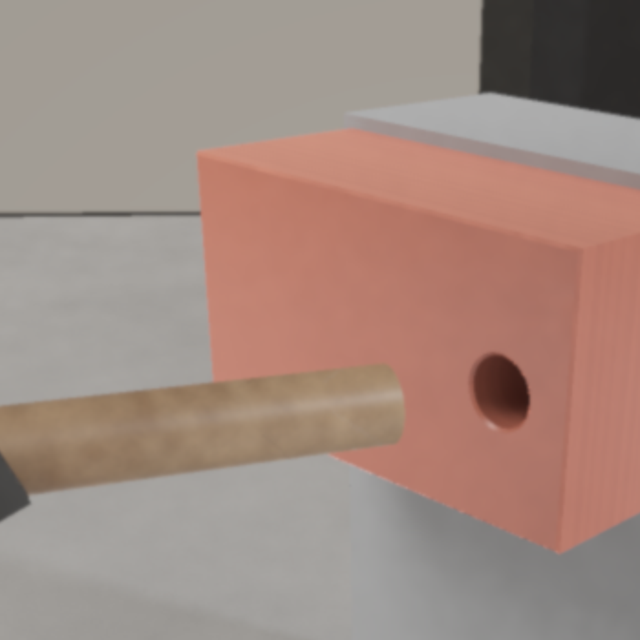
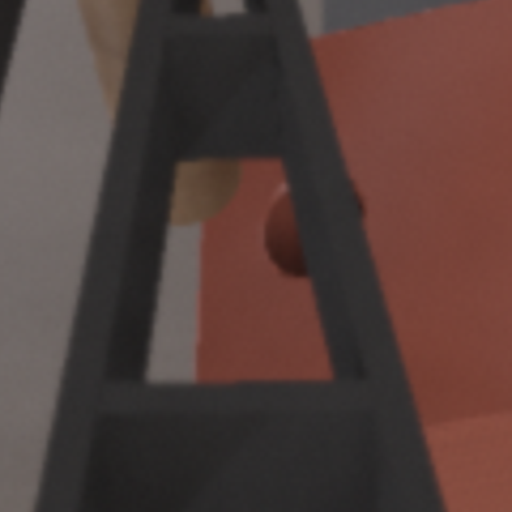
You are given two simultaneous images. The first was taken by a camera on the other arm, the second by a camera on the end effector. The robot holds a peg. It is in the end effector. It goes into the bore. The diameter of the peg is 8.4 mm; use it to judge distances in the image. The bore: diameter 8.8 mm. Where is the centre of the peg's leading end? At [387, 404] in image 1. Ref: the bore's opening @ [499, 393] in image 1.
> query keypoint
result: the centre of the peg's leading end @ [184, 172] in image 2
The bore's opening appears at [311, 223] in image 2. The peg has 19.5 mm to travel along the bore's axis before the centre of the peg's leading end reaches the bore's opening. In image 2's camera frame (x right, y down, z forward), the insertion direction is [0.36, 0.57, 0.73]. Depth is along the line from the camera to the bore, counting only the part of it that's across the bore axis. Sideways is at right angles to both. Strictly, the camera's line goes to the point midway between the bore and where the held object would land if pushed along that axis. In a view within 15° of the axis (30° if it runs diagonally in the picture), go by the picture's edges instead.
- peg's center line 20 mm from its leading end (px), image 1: [198, 427]
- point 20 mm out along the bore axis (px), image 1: [374, 438]
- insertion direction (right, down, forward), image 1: [0.66, -0.36, 0.66]
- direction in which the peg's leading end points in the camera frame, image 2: [0.01, 0.61, 0.80]
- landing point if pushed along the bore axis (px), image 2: [294, 274]
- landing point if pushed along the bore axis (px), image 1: [509, 361]
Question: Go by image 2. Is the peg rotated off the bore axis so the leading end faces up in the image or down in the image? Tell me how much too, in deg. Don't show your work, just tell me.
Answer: 14° down
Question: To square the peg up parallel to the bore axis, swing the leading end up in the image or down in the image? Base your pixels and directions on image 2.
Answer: up
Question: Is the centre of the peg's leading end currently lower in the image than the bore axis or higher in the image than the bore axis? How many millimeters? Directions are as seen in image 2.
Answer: 3.8 mm lower
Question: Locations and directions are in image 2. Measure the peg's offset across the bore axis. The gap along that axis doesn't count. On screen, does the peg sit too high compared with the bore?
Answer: No
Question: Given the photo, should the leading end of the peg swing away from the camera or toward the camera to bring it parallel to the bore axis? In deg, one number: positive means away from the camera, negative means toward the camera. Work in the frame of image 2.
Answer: -15
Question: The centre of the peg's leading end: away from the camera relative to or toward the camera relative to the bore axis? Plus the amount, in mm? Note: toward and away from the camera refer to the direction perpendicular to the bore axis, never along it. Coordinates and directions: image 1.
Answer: 3.2 mm toward
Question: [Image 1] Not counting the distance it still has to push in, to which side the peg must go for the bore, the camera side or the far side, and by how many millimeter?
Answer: To the far side, 3.2 mm.
